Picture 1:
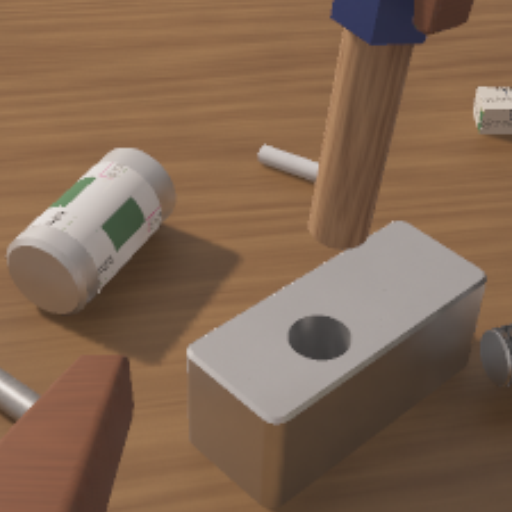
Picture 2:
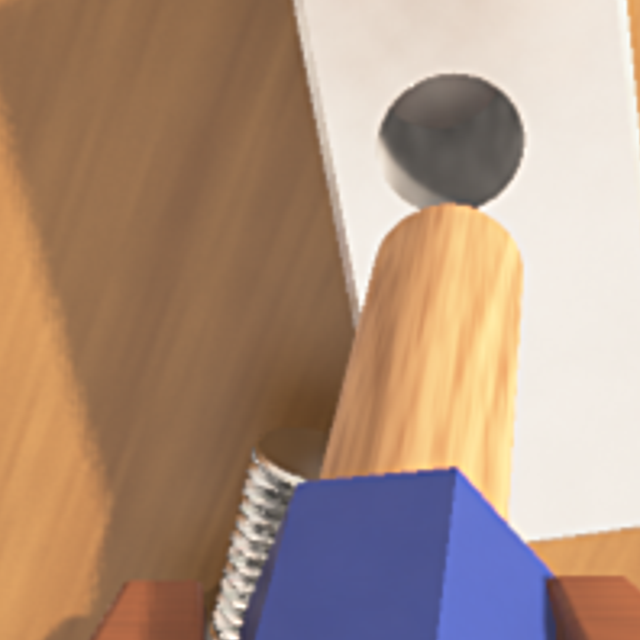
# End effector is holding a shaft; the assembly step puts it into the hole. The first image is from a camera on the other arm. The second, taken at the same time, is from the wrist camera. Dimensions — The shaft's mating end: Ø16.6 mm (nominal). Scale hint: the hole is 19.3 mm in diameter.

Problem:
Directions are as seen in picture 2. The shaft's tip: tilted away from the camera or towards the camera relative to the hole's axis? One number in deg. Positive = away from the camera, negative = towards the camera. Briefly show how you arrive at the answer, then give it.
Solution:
If it were straight, the shaft would be seen about 22° from end-on
It's seen about 23° from end-on
Its tail end leans 23 - 22 = 1° away from the camera, so its tip points towards the camera
Answer: -1
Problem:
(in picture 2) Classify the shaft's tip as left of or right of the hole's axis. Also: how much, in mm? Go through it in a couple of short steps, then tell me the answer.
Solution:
Tip at (448, 270), hole at (450, 145)
Gap along the axis ≈ 41.0 mm
Pushed straight in, it lands at (434, 154)
Its miss has a component of 16.9 px left
Scale that way ≈ 7.75 px/mm
Offset = 16.9 / 7.75 = 2.2 mm
Answer: Left, 2.2 mm
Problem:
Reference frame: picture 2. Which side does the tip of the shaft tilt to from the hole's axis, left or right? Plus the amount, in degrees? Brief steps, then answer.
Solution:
Tip at (448, 270)
50 mm back along its center line: (414, 490)
If it were straight, that would be at (473, 482)
The difference has a component of 60.2 px left
At about 11.54 px/mm, that's 60.2 / 11.54 = 5.2 mm
Its tail end leans asin(5.2 / 50) = 6° that way, so its tip points right
Answer: Right, 6°
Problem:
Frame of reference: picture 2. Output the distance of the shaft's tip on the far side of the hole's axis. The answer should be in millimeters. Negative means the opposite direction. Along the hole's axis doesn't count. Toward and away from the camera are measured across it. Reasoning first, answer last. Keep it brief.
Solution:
Picture 2: tip at (448, 270), hole at (450, 145)
Picture 1: tip at (338, 231), hole at (319, 337)
Let g be the gap along the axis, d the offset away from picture 2's camera, and s the offset to the right in picture 2
s ≈ -2.2 mm
In picture 2 it looks 13.6 mm out along the axis: 0.31 g + 0.95 d + 0.01 s = 13.6
In picture 1 it looks 28.9 mm out along the axis: 0.72 g + 0.52 d + 0.47 s = 28.9
Solving: g = 40.8 mm, d = 1.0 mm
Answer: 1.0
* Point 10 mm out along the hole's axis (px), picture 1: (322, 312)
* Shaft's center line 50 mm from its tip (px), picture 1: (370, 77)
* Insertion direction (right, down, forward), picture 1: [-0.06, 0.74, 0.67]
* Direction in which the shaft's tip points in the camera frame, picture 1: [-0.13, 0.68, 0.72]
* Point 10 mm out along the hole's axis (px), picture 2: (453, 169)
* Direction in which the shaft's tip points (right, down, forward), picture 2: [0.20, -0.50, 0.84]
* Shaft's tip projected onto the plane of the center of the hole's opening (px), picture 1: (327, 339)
